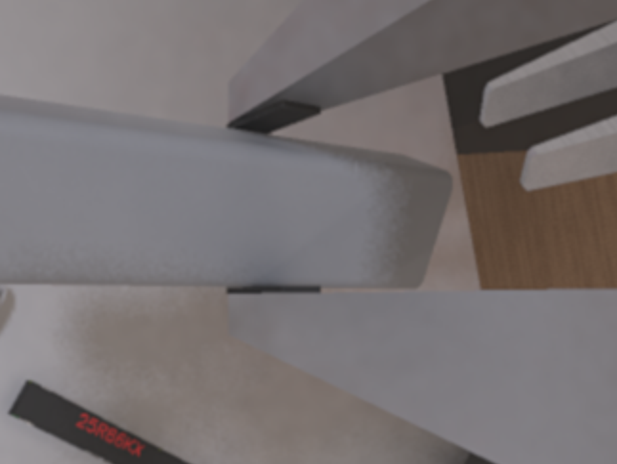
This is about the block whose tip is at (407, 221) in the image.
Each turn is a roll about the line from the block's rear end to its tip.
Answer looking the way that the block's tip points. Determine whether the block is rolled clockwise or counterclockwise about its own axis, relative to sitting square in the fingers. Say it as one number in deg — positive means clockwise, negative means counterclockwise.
23.5

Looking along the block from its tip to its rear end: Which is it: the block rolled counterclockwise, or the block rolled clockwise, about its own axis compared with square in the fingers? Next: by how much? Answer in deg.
counterclockwise, 23.5°
